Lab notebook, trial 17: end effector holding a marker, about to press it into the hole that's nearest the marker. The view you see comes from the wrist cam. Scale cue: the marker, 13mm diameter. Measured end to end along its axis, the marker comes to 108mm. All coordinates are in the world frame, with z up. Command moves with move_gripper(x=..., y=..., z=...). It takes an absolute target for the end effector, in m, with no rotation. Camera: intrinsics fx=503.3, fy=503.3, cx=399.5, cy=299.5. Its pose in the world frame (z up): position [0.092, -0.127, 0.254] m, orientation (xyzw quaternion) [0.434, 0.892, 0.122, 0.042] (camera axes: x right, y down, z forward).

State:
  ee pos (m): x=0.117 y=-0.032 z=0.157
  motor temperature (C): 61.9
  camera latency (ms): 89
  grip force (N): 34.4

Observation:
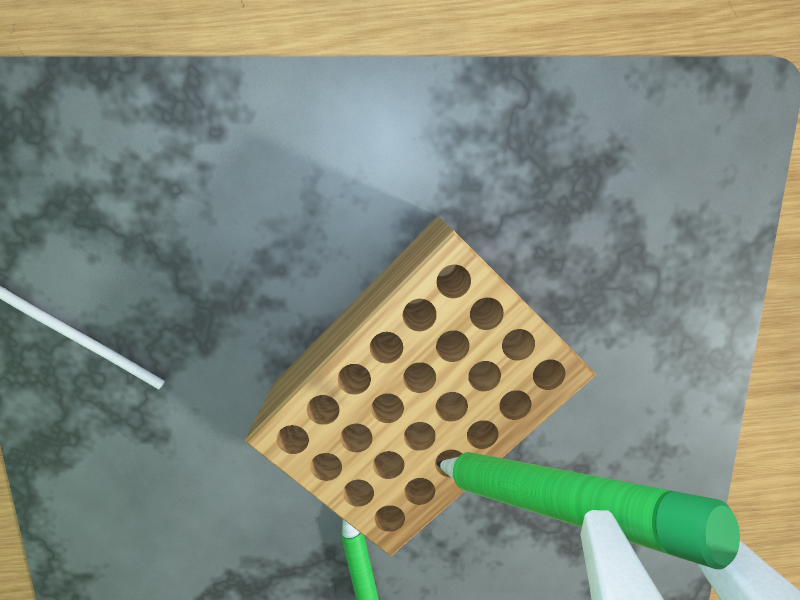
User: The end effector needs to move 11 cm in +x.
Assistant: move_gripper(x=0.227, y=-0.032, z=0.157)
